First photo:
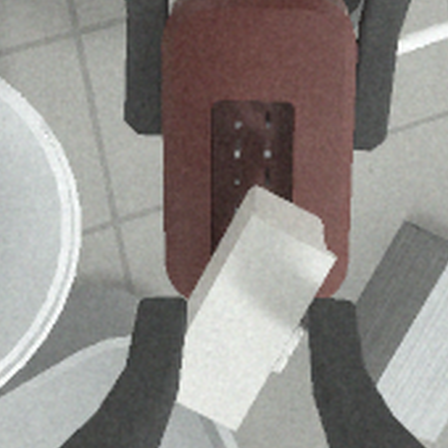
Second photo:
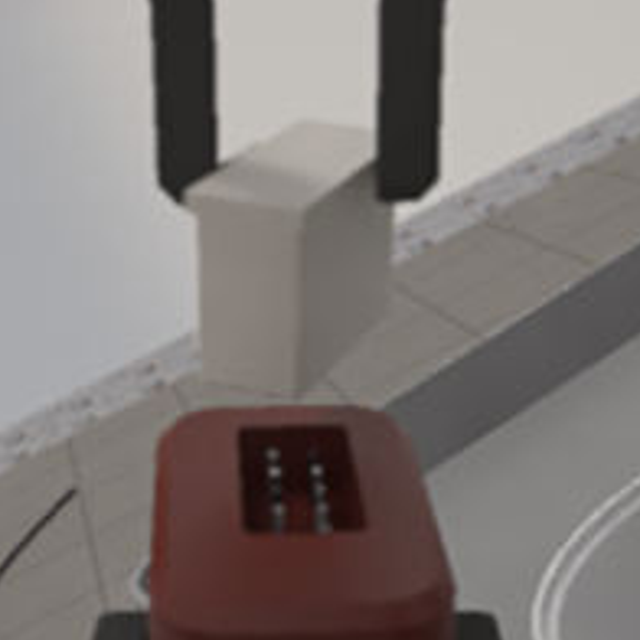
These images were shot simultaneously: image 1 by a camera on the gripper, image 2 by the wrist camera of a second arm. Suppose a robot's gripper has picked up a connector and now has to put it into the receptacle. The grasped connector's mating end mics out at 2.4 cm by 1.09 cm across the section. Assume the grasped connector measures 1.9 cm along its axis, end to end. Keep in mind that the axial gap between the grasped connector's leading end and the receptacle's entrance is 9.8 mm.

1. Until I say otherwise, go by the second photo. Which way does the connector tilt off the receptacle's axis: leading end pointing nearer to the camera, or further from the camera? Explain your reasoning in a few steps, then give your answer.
If it were straight, the connector would be seen about 70° from end-on
It's seen about 66° from end-on
Its tail end leans 70 - 66 = 4° nearer to the camera, so its leading end points further from the camera
=> further
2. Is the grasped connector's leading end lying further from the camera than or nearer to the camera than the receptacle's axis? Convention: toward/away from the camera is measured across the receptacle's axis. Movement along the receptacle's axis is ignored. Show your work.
The second photo: leading end at (298, 344), receptacle at (298, 475)
The first photo: leading end at (246, 276), receptacle at (252, 186)
Let g be the gap along the axis, d the offset away from the second photo's camera, and s the offset to the right in the second photo
s ≈ 0.0 mm
In the second photo it looks 13.0 mm out along the axis: 0.9 g + 0.43 d = 13.0
In the first photo it looks 12.3 mm out along the axis: 0.31 g + 0.95 d - 0.04 s = 12.3
Solving: g = 9.8 mm, d = 9.8 mm
=> further
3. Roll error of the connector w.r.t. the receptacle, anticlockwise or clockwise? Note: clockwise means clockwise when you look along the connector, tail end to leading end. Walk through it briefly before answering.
Across its leading end, its midline runs from (249, 335) to (349, 354)
Matched to the receptacle, that would run from (244, 345) to (353, 344)
So it's rolled about 27° clockwise
=> clockwise
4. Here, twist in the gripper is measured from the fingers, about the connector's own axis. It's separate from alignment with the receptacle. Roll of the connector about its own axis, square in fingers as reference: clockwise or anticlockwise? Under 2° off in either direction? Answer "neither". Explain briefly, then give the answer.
Across its leading end, its midline runs from (249, 335) to (349, 354)
Square in the fingers, that would run from (244, 345) to (353, 344)
So it's rolled about 27° clockwise
=> clockwise
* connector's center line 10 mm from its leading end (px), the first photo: (245, 301)
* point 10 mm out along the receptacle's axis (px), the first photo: (251, 209)
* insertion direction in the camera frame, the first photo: [-0.01, -0.35, 0.94]
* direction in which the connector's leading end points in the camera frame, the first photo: [0.00, -0.28, 0.96]
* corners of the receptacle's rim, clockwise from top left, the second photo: (236, 426), (346, 424), (370, 532), (242, 535)
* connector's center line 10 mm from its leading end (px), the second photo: (300, 250)
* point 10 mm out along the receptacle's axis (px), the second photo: (298, 379)
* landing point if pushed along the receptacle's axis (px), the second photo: (298, 435)
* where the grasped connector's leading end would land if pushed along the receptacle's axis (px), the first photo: (247, 250)
